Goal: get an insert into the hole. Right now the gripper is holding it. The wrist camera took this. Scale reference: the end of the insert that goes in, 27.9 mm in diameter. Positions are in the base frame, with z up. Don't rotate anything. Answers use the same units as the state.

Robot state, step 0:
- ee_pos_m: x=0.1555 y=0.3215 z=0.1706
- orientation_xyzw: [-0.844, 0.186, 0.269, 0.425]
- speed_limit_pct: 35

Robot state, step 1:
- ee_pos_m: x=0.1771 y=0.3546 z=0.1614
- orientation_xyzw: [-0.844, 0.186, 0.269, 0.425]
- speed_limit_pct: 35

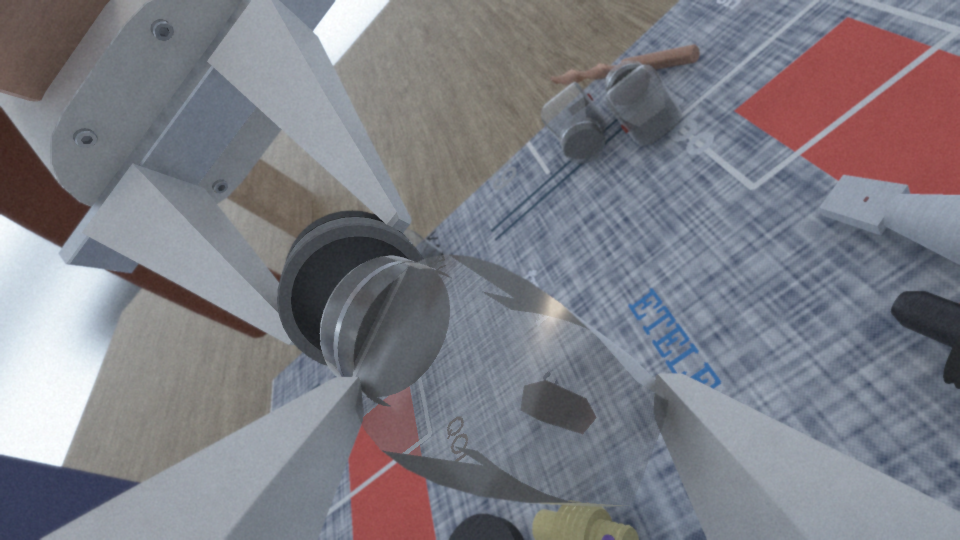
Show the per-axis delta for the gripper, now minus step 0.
x=0.0216 y=0.0331 z=-0.0092
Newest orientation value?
[-0.844, 0.186, 0.269, 0.425]
